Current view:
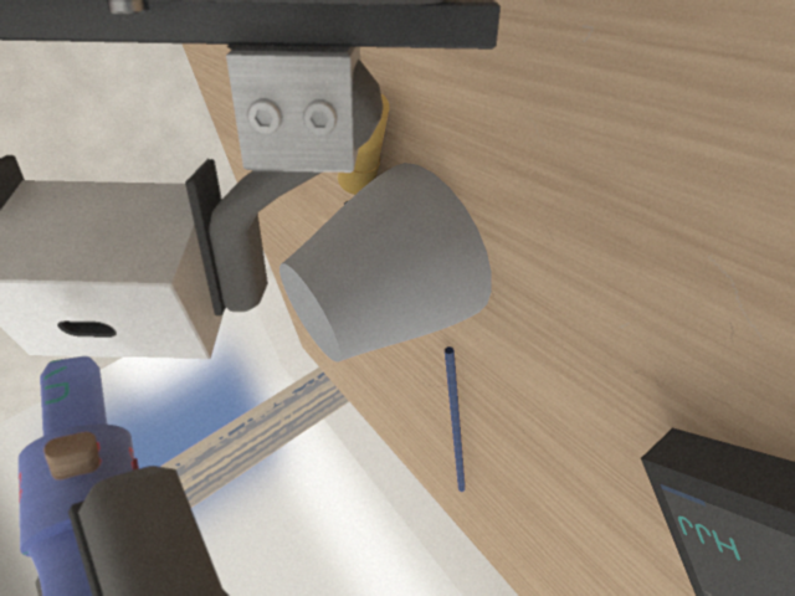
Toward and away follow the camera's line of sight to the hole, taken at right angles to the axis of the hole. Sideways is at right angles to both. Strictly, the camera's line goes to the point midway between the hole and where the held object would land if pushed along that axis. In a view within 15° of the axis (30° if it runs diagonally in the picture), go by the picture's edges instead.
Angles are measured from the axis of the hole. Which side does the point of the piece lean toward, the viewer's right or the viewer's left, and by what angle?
The viewer's left, 22°
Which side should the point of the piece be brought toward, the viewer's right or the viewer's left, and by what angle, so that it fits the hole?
The viewer's right, 22°
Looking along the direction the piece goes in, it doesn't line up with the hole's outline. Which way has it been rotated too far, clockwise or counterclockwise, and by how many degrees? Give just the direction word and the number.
clockwise 20
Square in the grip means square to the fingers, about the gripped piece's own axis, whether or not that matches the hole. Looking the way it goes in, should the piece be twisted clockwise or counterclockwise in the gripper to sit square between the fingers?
It should be twisted clockwise in the gripper.
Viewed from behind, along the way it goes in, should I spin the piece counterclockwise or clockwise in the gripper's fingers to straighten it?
clockwise
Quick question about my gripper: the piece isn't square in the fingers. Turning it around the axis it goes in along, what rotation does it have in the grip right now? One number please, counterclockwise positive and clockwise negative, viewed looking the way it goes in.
18°
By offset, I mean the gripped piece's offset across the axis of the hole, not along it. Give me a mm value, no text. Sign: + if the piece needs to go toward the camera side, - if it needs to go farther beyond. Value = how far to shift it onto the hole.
-2.7
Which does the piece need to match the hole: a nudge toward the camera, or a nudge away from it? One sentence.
It needs a nudge away from the camera.
